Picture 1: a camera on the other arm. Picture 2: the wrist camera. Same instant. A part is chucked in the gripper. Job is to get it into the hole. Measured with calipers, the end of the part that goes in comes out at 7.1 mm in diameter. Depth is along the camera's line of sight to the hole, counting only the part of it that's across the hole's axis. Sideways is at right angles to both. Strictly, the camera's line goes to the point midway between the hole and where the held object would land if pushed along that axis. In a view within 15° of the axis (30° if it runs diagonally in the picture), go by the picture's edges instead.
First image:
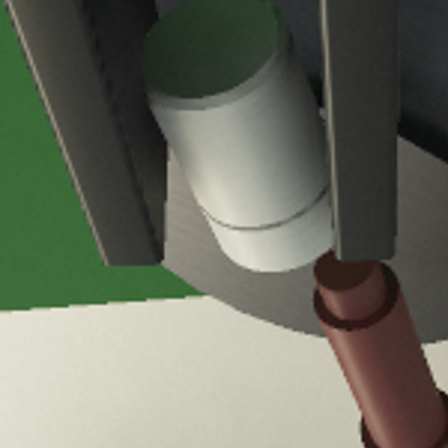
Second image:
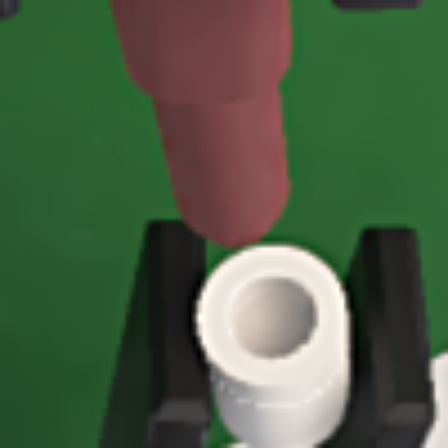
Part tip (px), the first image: [344, 265]
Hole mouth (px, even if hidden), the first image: [283, 214]
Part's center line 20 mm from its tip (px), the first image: [384, 363]
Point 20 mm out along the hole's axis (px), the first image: [332, 325]
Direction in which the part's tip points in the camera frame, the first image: [-0.20, -0.55, -0.81]
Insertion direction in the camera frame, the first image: [-0.20, -0.55, -0.81]
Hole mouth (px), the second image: [272, 315]
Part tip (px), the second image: [234, 211]
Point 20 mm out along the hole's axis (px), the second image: [261, 238]
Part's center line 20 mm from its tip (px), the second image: [219, 120]
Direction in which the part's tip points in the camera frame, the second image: [-0.02, 0.42, 0.91]
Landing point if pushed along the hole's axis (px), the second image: [244, 271]
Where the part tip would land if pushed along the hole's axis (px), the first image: [308, 175]

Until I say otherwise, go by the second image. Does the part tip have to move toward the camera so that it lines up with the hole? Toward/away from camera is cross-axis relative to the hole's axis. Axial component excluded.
Yes

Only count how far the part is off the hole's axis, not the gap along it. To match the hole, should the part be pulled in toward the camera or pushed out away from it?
Pulled in

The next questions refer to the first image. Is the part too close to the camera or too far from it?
Too far

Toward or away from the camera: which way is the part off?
Away from the camera
